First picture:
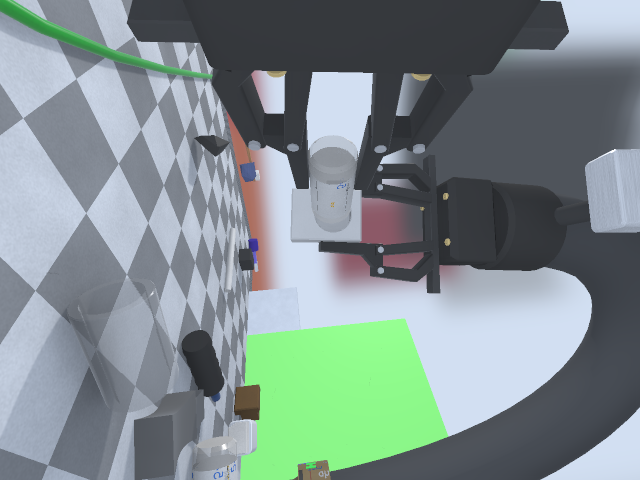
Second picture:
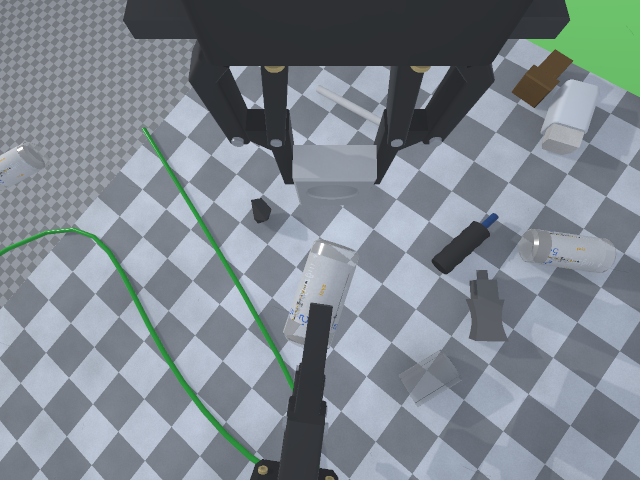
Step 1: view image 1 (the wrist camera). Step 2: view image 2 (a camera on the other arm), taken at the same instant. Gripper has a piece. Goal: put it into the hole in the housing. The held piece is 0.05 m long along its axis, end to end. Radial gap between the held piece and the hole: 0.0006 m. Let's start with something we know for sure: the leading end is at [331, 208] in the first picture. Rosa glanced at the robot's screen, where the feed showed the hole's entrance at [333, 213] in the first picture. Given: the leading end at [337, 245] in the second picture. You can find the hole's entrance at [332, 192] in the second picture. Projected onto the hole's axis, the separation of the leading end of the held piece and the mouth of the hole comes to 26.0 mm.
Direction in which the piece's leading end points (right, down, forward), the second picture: [0.32, -0.95, 0.07]
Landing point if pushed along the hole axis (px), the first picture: [329, 217]
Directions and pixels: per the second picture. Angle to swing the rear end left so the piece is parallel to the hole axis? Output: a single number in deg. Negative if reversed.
-19
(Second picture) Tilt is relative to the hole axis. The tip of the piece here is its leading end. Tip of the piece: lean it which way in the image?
Left
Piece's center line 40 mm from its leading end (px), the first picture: [332, 164]
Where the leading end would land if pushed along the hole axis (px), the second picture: [337, 194]
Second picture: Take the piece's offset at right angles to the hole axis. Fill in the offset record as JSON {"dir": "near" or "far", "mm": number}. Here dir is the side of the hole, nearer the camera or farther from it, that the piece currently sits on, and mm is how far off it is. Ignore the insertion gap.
{"dir": "far", "mm": 3}
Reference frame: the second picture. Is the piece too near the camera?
No
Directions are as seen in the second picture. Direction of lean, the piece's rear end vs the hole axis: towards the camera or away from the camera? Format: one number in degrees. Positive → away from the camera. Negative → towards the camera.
1
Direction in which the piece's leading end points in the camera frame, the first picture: [0.01, 0.45, 0.89]
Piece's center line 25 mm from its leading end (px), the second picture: [321, 293]
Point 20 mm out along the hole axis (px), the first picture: [335, 206]
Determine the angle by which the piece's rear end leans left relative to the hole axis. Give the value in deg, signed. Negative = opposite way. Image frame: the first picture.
2
